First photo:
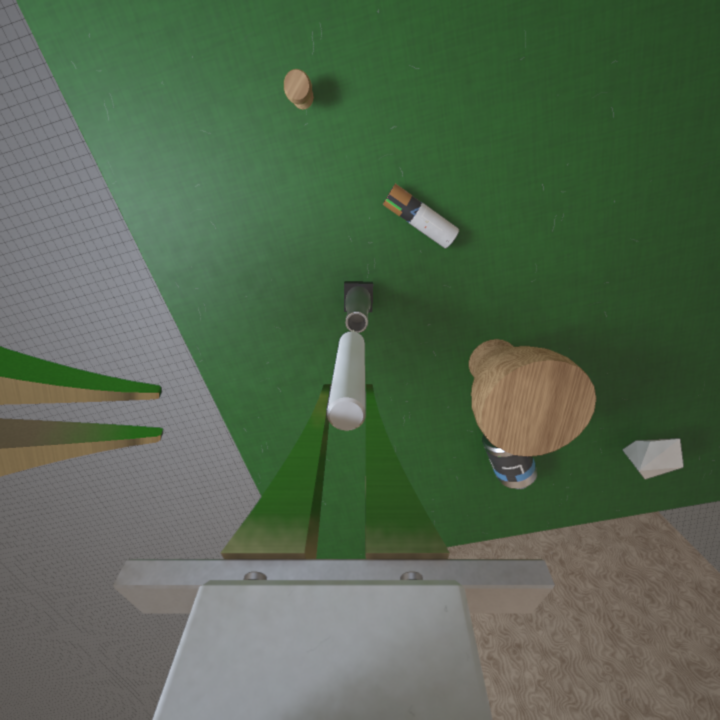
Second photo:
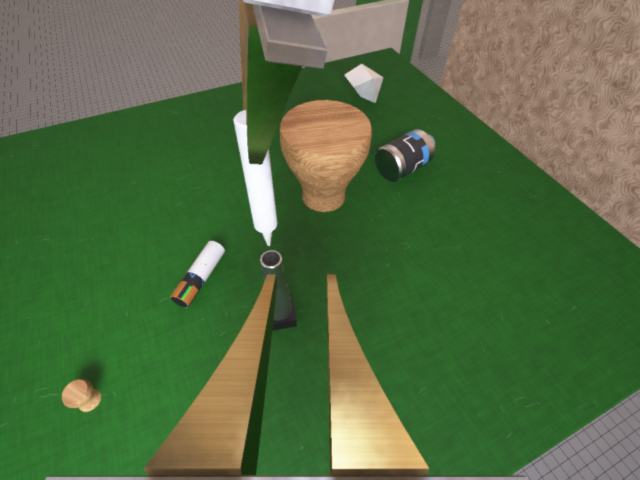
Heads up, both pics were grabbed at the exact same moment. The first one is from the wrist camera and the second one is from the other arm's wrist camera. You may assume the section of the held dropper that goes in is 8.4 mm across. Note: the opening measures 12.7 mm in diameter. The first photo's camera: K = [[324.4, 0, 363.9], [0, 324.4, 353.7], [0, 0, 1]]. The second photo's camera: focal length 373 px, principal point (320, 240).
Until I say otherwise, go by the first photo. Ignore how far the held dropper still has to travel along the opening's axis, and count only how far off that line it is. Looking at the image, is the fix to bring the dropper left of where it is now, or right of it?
The fix is to bring it right.
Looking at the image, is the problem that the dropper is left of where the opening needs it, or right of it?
It's left of it.
